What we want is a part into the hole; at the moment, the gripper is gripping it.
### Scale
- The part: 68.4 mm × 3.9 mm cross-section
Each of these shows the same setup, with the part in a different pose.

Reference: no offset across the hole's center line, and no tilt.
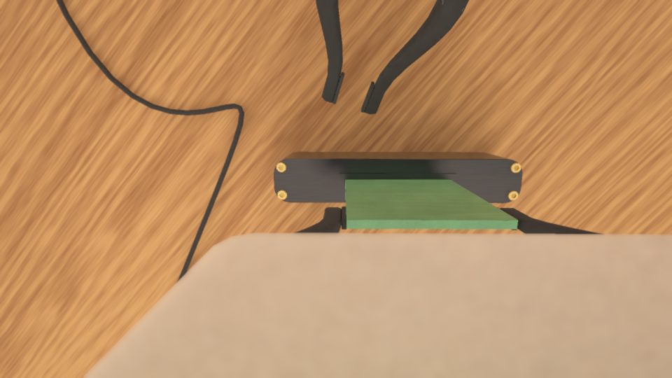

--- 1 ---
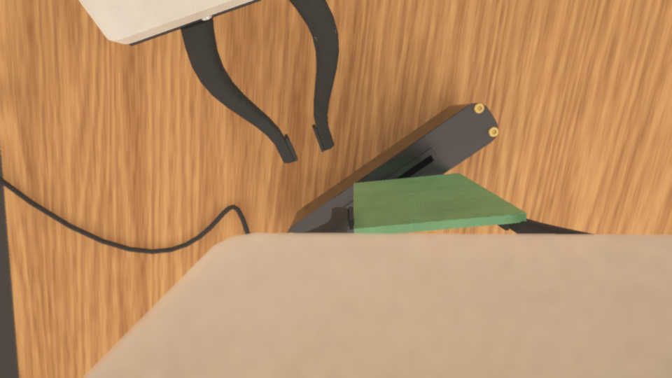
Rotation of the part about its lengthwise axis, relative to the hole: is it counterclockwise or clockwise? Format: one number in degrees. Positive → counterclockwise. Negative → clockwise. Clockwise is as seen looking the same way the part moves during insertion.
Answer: -29
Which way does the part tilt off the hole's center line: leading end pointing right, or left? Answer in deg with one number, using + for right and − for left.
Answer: 2
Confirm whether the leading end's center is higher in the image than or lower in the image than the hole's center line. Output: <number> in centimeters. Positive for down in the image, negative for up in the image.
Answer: -0.55
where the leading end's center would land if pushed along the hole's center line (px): (404, 178)
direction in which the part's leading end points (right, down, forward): [0.03, -0.21, 0.98]

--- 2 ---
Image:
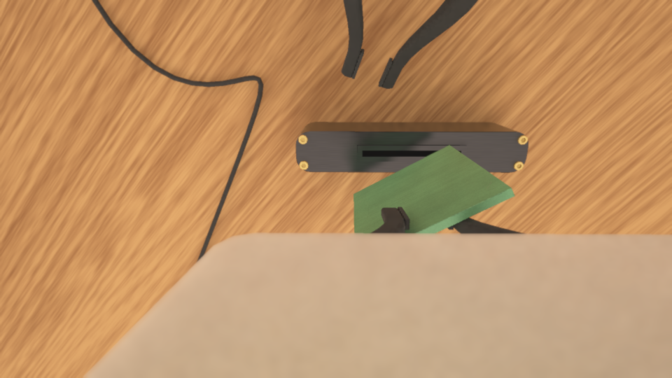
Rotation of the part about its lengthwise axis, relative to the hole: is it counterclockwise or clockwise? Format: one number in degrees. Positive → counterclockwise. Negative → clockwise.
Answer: 29
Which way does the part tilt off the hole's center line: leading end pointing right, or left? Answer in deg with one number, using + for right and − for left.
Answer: 1
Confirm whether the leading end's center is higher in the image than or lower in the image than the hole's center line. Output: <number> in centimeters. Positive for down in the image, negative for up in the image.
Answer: 0.72
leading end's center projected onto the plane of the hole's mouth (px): (396, 163)
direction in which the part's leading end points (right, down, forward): [0.03, -0.29, 0.96]

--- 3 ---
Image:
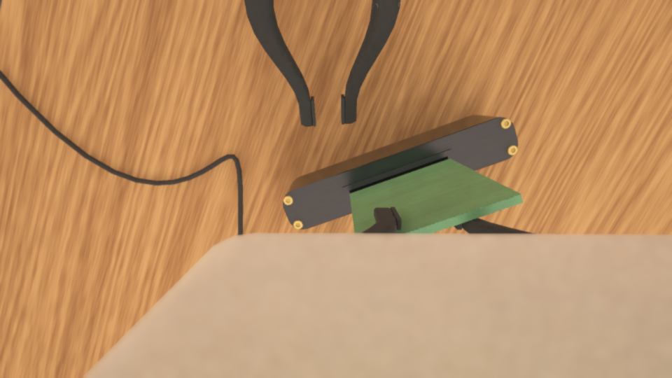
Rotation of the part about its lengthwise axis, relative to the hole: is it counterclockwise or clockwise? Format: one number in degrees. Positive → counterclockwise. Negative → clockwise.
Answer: 0
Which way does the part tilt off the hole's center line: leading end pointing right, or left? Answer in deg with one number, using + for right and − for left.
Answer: 0
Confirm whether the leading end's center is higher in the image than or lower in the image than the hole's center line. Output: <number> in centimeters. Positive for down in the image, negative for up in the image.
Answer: 0.01
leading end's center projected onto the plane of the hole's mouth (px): (398, 176)
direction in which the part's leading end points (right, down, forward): [-0.01, -0.23, 0.97]

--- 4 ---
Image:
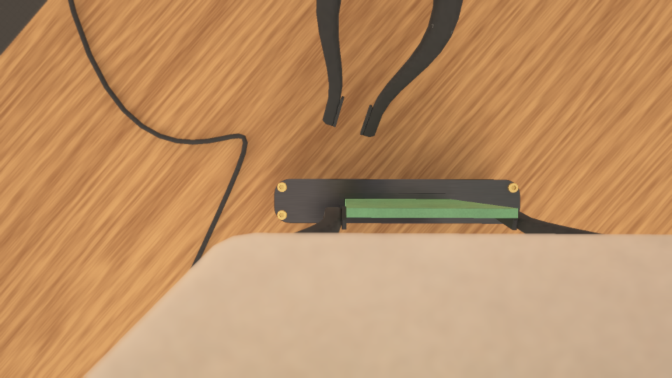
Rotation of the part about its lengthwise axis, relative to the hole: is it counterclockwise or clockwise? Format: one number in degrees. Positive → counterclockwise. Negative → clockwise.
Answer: 0
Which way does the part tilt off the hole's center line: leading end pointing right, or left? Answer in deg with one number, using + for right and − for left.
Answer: 0
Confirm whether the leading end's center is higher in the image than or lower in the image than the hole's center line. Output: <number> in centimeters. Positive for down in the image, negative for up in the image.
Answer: -0.02
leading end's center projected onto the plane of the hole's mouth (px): (397, 201)
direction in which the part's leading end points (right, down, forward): [0.01, -0.01, 1.00]

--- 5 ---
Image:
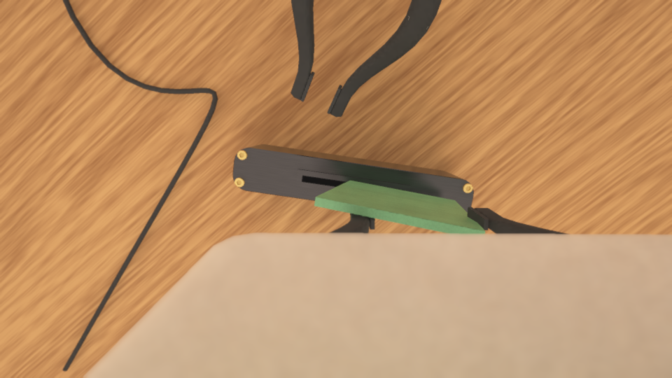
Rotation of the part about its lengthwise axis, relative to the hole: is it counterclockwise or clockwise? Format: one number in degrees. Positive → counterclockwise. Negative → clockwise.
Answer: -1
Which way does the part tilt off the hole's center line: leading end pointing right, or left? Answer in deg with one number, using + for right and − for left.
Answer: 10
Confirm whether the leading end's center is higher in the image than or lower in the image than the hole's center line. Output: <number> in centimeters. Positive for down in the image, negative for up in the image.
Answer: 0.34
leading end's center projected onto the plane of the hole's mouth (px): (399, 191)
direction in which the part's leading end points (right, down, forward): [0.18, -0.10, 0.98]

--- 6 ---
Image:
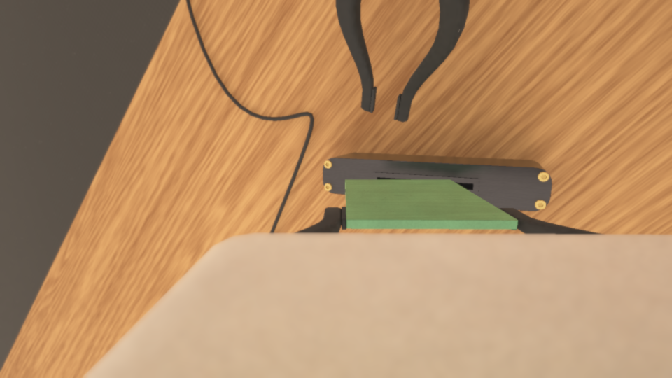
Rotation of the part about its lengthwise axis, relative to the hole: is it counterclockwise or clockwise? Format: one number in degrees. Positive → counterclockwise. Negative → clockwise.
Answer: 0
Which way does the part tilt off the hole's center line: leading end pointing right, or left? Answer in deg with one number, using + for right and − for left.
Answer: -22
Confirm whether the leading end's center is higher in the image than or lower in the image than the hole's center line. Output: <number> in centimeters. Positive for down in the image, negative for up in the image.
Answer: -0.54
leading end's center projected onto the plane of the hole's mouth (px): (408, 175)
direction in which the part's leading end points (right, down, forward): [0.01, -0.20, 0.98]

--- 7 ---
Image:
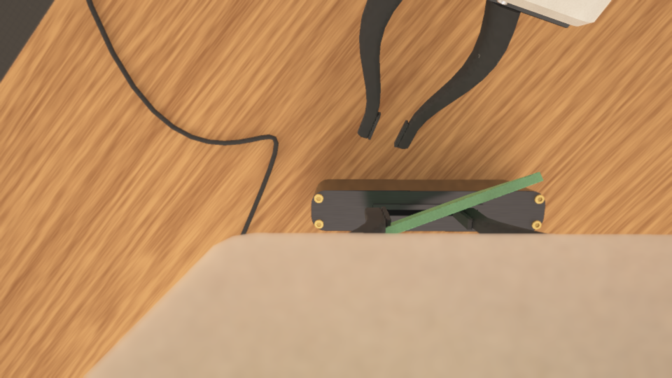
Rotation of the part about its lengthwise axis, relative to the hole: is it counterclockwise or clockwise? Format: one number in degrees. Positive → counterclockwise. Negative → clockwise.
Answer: 20
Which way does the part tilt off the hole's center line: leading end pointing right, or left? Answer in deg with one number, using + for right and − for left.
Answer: 2
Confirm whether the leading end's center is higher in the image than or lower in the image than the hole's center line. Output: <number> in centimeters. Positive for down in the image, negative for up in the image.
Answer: -0.22
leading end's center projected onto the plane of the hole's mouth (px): (416, 209)
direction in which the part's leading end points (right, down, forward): [0.04, 0.11, 0.99]
